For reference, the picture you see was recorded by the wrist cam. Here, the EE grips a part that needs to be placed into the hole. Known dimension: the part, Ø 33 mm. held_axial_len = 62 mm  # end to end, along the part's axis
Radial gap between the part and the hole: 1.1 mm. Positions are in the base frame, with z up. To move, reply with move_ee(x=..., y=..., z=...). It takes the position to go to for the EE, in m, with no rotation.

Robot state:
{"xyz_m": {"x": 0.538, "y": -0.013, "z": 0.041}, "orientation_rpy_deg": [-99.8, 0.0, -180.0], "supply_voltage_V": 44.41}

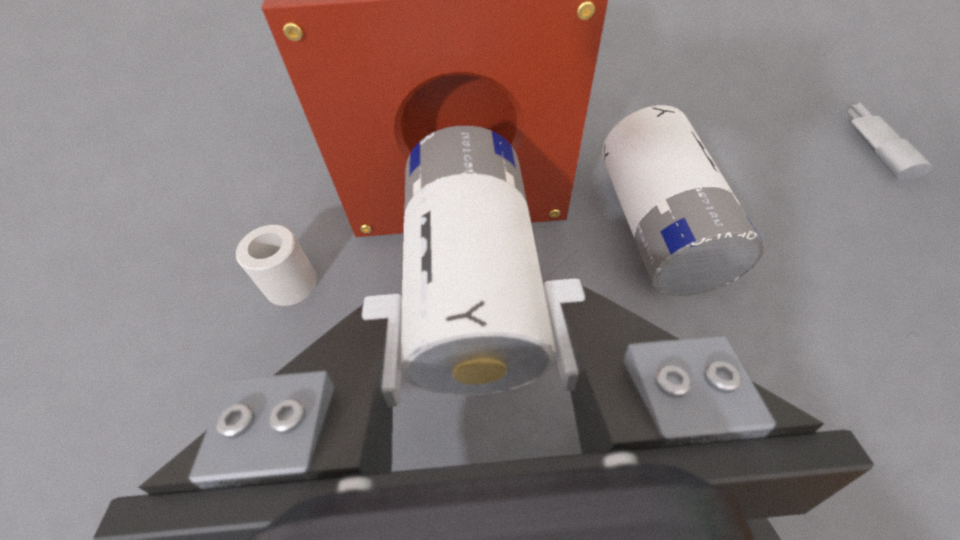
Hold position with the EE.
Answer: move_ee(x=0.538, y=-0.013, z=0.041)
